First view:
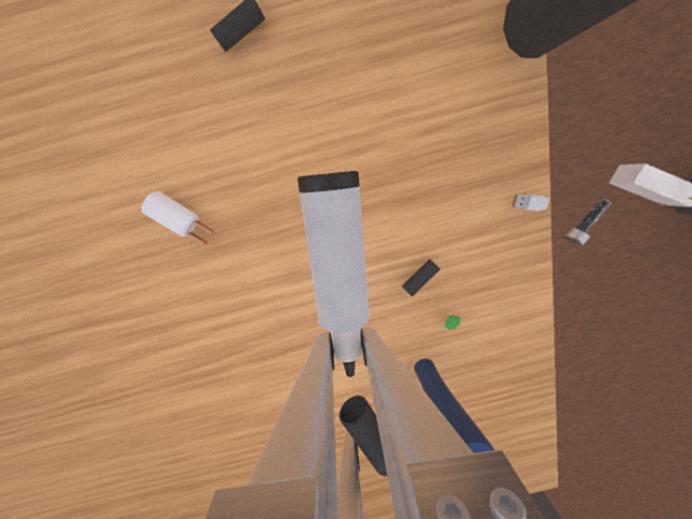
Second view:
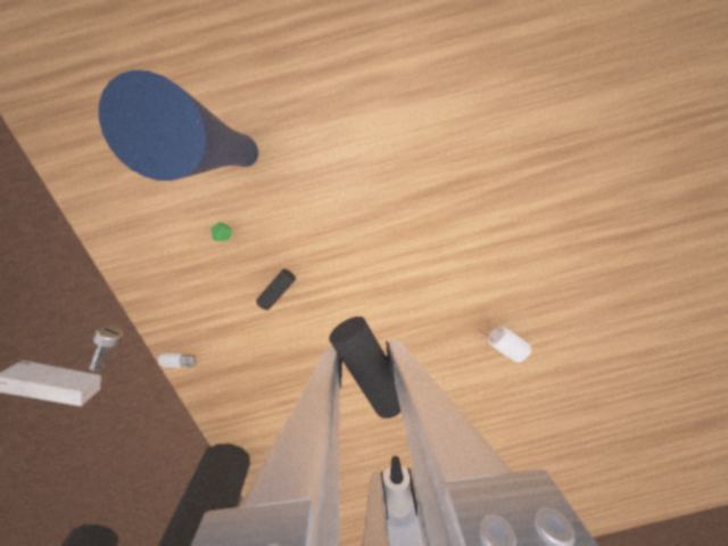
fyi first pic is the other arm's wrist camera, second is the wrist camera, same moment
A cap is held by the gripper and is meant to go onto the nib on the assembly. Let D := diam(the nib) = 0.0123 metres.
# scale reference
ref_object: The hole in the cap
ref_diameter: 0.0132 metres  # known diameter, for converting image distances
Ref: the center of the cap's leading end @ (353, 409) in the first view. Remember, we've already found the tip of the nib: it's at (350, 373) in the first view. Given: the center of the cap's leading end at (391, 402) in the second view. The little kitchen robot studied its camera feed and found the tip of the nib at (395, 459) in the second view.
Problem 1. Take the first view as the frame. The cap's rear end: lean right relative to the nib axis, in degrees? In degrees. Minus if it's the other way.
22
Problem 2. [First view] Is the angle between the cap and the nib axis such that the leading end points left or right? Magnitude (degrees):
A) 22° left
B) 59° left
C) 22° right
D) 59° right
A
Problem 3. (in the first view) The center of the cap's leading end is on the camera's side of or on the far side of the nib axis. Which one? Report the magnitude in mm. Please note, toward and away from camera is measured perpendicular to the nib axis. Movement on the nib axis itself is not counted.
5.4 mm to the far side
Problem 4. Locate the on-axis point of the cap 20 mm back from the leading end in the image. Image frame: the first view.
(371, 436)
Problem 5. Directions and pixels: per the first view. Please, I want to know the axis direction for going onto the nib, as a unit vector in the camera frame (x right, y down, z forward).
[-0.10, -0.95, -0.31]
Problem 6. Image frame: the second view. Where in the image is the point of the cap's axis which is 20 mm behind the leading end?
(370, 367)
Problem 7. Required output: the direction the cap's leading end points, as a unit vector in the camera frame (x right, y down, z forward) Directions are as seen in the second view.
[0.45, 0.84, 0.31]
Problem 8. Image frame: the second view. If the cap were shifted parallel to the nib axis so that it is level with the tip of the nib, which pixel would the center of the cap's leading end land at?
(394, 447)
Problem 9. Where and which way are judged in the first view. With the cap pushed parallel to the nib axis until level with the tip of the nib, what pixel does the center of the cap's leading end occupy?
(347, 365)
